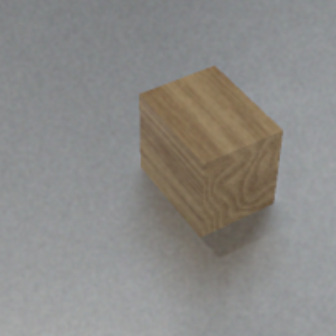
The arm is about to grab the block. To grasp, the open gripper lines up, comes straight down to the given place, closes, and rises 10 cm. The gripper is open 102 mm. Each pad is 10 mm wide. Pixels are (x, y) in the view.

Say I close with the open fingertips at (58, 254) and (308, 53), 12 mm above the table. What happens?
It's held firmly, and lifts cleanly.
